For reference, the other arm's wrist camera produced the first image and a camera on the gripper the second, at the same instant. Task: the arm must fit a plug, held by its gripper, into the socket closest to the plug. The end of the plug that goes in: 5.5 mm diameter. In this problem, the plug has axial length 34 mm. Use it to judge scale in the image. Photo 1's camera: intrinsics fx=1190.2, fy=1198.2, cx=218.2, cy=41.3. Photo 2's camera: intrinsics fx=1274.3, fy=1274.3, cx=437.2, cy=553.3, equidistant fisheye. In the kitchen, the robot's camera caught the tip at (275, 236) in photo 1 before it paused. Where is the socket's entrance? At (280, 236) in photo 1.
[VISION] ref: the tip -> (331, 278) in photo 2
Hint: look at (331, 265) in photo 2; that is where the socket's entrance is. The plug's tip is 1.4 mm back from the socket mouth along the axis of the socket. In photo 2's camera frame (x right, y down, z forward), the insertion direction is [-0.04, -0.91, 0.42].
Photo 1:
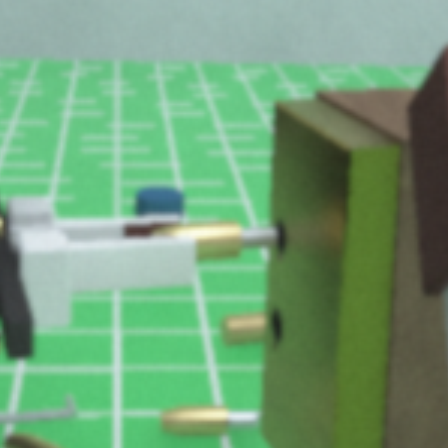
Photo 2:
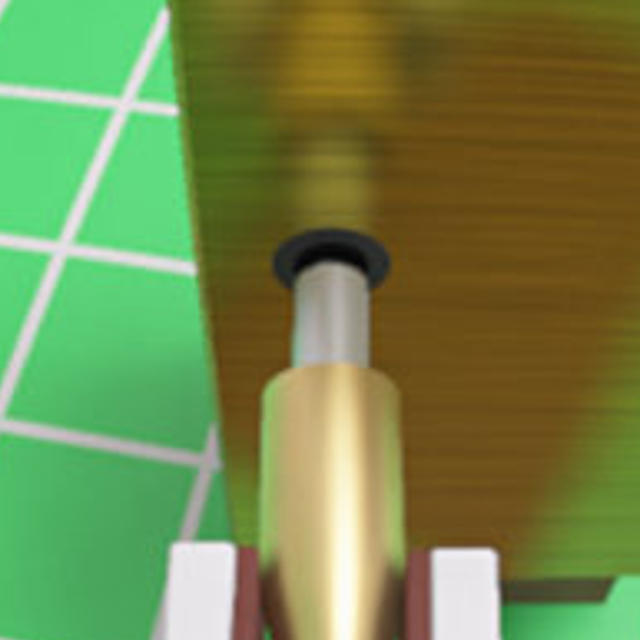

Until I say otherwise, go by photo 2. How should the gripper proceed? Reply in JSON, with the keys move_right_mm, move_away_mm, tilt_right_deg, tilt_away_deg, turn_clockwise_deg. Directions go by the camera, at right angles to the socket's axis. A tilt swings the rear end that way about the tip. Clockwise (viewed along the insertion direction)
{"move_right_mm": 0.0, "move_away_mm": 0.1, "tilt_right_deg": 0, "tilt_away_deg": 0, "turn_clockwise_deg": 0}
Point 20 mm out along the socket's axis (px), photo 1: (208, 241)
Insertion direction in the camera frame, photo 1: [0.96, -0.01, 0.29]
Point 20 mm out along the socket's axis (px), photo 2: (331, 493)
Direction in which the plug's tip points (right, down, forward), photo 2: [-0.04, -0.91, 0.42]
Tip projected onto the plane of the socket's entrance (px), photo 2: (331, 264)
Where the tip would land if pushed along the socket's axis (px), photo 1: (280, 236)
